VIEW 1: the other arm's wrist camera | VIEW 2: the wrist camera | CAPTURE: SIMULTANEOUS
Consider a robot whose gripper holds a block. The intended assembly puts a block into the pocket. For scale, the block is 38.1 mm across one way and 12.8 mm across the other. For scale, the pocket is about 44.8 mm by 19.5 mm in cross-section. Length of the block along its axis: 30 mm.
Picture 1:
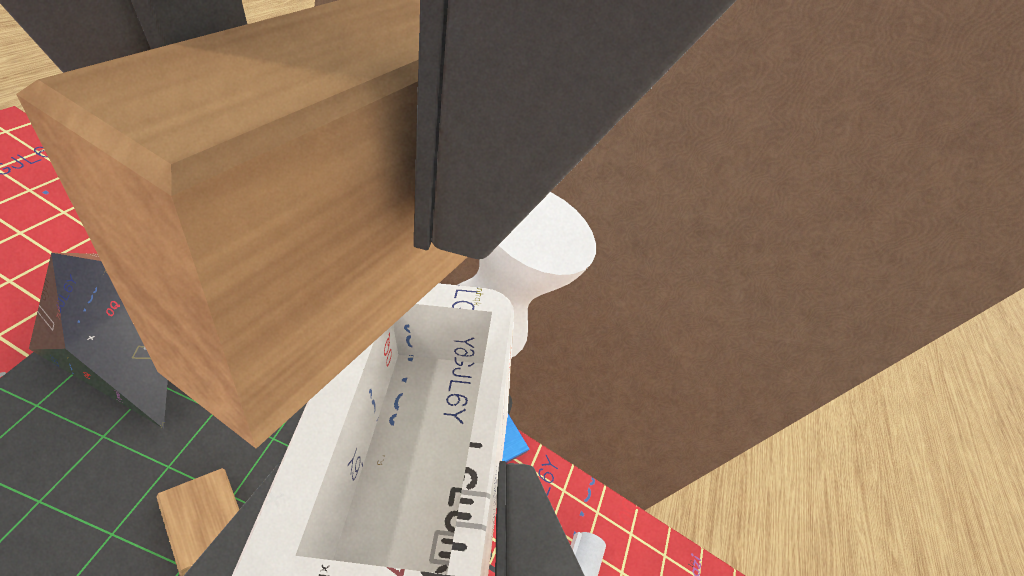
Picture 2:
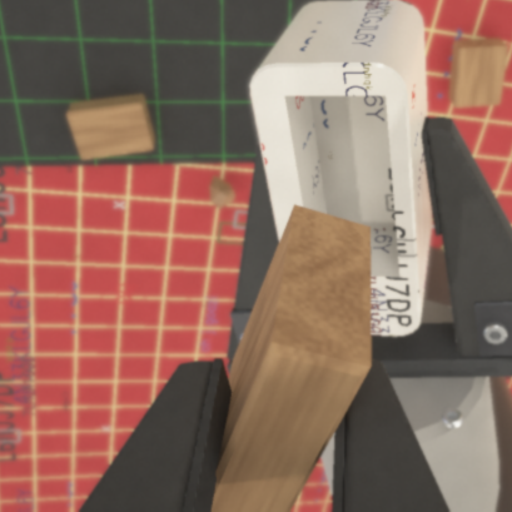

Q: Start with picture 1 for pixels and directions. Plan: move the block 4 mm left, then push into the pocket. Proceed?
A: No. That move goes the wrong way. Tilt the block's rear end 8 deg left and 4 deg farther from the camera, pivoting on its leading end. Turn it 25 deg counterclockwise, as seen from its rear end. Move the block 4 mm right. Then push it straight in.

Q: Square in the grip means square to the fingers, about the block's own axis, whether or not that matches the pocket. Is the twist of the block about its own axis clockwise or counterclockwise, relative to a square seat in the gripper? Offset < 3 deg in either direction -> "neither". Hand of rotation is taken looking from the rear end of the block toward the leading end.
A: clockwise
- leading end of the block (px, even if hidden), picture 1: (353, 298)
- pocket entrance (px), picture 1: (412, 410)
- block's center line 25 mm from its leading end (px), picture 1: (347, 97)
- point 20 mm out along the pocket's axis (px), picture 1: (397, 327)
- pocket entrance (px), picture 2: (346, 193)
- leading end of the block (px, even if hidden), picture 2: (297, 294)
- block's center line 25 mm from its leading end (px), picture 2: (280, 420)
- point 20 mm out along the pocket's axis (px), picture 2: (326, 257)
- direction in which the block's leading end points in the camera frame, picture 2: [-0.02, -0.53, 0.85]
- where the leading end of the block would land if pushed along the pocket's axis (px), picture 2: (329, 202)
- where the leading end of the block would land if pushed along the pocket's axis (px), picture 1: (384, 421)
